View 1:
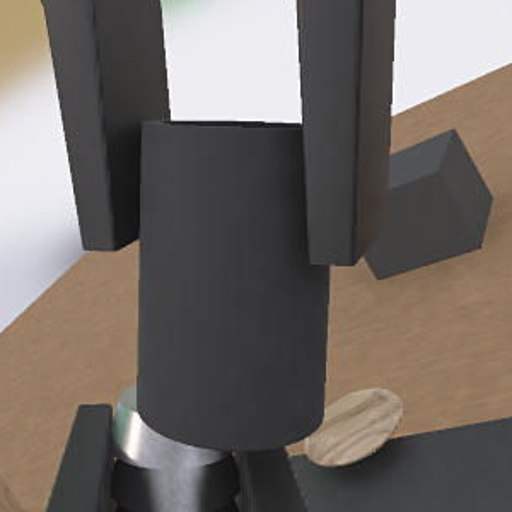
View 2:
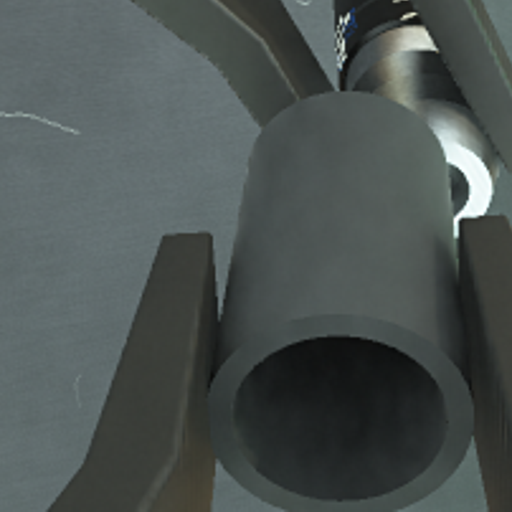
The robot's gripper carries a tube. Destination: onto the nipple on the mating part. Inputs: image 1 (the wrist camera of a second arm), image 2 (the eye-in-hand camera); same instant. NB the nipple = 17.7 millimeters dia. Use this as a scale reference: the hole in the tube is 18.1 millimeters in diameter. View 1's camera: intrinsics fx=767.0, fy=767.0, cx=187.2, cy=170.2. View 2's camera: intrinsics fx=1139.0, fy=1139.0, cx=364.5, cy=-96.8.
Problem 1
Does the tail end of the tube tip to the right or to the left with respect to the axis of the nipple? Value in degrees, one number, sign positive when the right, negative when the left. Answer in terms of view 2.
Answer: -3.4
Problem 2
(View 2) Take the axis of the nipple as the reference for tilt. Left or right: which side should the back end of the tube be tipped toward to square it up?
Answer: Right
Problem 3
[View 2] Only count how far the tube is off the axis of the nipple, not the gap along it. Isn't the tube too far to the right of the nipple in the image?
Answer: No
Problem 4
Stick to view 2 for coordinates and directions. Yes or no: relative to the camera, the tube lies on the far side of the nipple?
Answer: No
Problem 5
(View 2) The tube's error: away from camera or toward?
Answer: Toward the camera.
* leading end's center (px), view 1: (229,409)
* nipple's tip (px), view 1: (172,396)
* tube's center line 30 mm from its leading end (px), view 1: (237,163)
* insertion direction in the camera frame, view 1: [0.03, 1.00, 0.07]
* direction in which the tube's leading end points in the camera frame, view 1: [-0.02, 0.99, 0.10]
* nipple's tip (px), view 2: (431,192)
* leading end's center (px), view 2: (347,177)
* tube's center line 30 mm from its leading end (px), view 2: (341,380)
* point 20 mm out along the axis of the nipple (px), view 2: (453,316)
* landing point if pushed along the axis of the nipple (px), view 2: (347,172)
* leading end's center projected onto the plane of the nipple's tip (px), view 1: (229,415)
